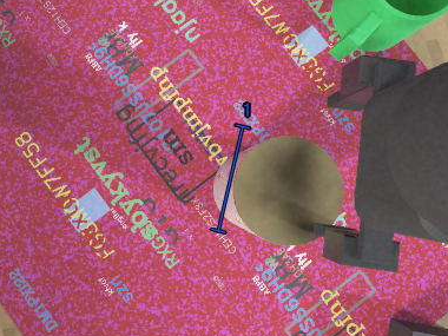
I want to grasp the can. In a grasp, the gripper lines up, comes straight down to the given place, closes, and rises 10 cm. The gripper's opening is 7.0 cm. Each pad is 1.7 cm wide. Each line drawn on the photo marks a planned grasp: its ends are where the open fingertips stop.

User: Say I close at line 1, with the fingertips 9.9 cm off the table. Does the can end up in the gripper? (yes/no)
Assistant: no
